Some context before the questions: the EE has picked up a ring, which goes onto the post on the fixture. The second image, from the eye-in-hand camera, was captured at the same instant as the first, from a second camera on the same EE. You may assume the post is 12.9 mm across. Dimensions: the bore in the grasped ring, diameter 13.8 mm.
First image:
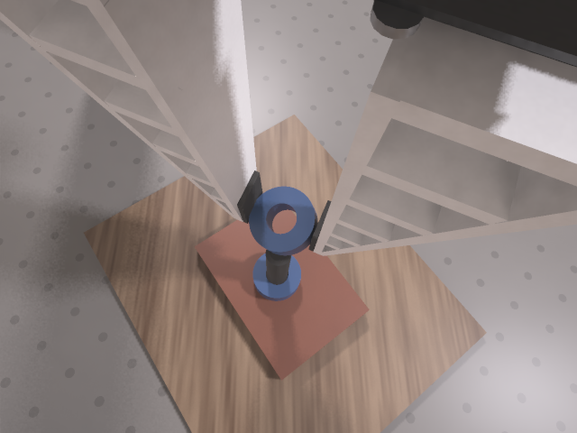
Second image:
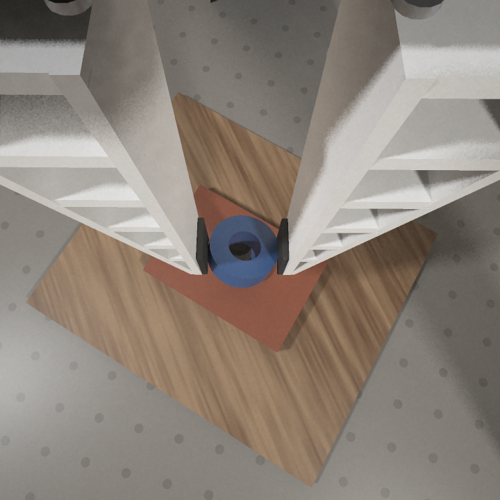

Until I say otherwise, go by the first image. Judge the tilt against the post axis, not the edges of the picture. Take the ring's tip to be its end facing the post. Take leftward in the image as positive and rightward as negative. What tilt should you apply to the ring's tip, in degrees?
13.8°
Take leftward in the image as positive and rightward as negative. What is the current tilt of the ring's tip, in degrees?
-13.8°
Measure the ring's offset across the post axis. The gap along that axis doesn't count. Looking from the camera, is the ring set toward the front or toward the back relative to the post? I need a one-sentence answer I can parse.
It is set toward the back.
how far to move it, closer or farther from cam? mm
closer, 9.9 mm
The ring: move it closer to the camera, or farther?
Closer
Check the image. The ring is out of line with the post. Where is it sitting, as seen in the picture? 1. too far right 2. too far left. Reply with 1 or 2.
1
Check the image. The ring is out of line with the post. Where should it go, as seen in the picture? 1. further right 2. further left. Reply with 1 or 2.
2
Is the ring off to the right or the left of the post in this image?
The right
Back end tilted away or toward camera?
toward
